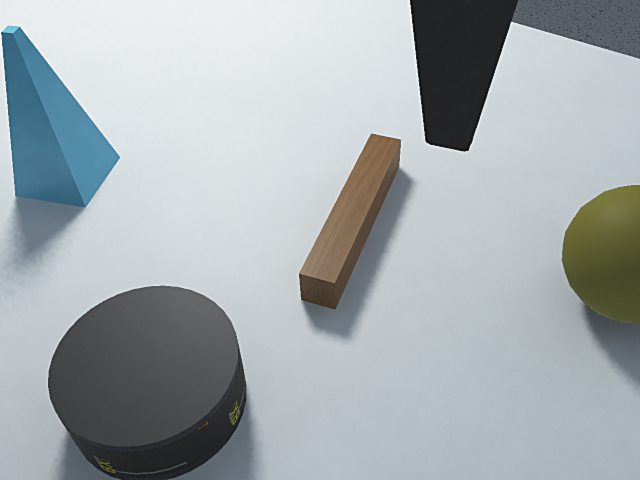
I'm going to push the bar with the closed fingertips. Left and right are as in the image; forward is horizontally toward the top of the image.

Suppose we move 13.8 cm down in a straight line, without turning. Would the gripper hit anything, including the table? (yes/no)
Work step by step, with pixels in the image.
Path of the gripper's tip: (451, 137) to (416, 381)
Height above the table: 16.3 cm to 2.6 cm
Nothing is in the way.
Answer: no
